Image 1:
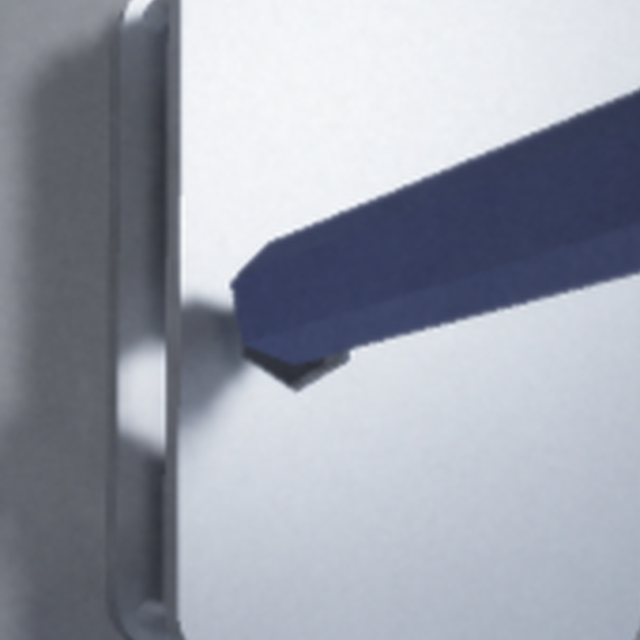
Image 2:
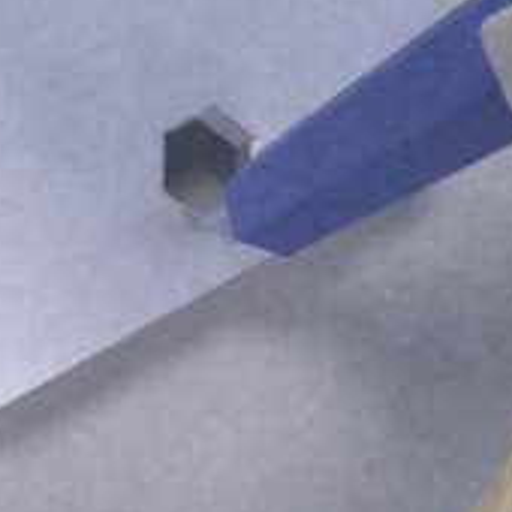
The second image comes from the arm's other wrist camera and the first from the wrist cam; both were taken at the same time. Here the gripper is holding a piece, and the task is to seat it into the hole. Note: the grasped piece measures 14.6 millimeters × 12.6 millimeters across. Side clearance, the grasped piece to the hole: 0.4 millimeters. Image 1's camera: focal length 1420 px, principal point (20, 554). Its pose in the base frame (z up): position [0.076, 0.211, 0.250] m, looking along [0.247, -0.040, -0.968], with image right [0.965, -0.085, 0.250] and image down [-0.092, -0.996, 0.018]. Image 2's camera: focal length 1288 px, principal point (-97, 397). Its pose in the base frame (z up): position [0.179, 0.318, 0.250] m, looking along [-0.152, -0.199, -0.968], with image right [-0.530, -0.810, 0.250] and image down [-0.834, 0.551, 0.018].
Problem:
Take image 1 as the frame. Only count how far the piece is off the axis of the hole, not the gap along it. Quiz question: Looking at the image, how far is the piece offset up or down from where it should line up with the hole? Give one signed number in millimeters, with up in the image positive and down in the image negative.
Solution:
+3.1 mm

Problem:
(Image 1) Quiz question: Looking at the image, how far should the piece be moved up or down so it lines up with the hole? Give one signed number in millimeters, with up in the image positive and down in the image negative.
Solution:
-3.1 mm

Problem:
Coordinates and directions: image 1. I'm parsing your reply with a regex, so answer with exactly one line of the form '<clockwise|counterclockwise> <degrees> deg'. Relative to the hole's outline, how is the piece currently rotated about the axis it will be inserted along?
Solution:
counterclockwise 14 deg

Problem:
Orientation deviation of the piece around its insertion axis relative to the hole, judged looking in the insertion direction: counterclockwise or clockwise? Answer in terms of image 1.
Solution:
counterclockwise

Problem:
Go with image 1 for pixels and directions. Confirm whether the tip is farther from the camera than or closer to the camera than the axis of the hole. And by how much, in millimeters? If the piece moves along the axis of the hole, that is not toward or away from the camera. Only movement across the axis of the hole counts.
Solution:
closer, 7.0 mm

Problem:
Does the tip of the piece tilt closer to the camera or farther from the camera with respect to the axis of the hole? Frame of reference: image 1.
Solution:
closer

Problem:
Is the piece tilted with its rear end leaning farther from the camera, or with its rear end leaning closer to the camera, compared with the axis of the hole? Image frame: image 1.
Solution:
farther
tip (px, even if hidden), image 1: (277, 304)
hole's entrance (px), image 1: (296, 325)
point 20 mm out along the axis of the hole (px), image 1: (375, 300)
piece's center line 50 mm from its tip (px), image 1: (616, 190)
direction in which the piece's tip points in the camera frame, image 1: [-0.41, 0.03, 0.91]
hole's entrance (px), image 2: (210, 164)
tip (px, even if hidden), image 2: (270, 205)
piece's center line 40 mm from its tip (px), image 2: (431, 106)
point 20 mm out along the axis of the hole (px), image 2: (287, 139)
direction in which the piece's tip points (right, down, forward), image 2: [-0.13, 0.10, 0.99]
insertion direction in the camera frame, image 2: [-0.25, -0.02, 0.97]
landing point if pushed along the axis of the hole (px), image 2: (229, 215)
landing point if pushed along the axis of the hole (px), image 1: (239, 318)
